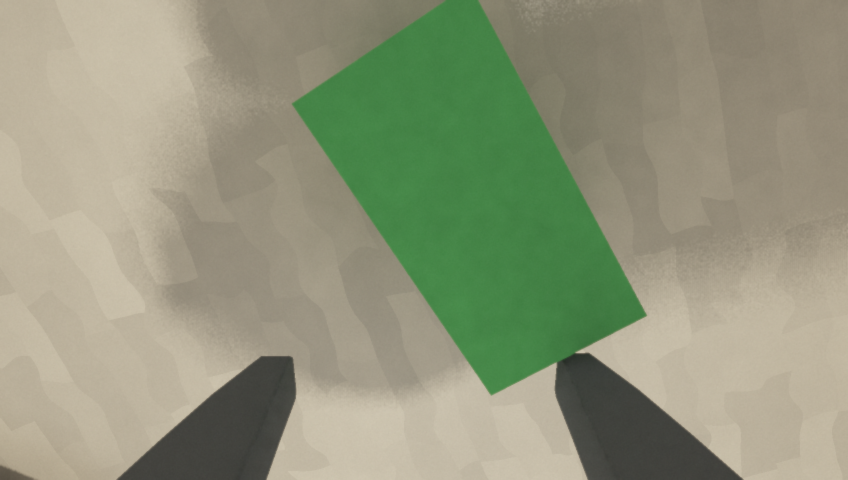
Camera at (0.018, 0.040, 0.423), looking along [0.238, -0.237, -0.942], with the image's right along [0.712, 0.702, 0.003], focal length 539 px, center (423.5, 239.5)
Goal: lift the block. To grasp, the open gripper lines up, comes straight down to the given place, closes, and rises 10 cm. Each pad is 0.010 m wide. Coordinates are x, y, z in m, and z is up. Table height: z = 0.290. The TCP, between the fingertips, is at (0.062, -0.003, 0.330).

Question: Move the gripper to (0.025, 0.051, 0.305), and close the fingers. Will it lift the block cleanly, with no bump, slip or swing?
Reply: No

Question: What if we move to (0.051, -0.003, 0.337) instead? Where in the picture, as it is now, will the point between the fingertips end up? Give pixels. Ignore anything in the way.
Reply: (384, 359)

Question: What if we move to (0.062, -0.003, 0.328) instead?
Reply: (425, 366)

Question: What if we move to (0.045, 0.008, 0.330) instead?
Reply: (406, 284)
